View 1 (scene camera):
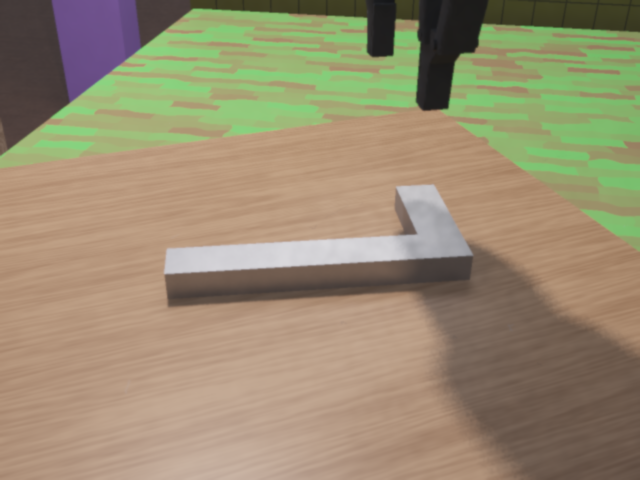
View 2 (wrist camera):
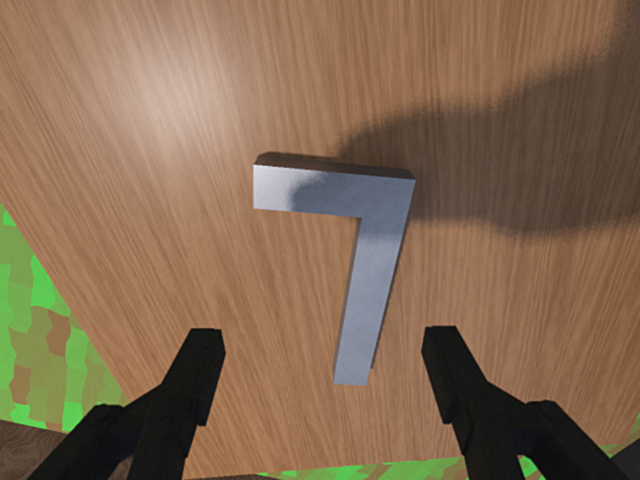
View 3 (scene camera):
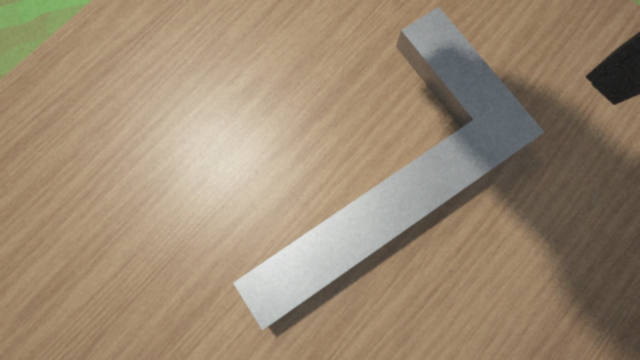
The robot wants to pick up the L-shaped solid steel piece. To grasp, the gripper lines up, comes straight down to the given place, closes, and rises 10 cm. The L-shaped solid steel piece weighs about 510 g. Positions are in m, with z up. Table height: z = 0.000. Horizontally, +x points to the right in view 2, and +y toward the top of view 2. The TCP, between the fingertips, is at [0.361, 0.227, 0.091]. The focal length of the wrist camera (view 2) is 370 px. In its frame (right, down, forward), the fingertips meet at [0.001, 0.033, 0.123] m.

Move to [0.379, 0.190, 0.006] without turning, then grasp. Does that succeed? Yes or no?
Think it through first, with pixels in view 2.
Open fingertips: [297, 278] and [410, 277]
Their height above the table: 0.006 m
Way in: clear.
The fingers overlap it by 0.008 m from their tips.
Width at the pads: 0.023 m
Once gripped, the pads press on it about 5° from head-on.
Weight: about 510 g
Center of mass: [352, 266], 0.012 m horizontally from the middle of where it's gripped
The pads can hold that.
Answer: Yes
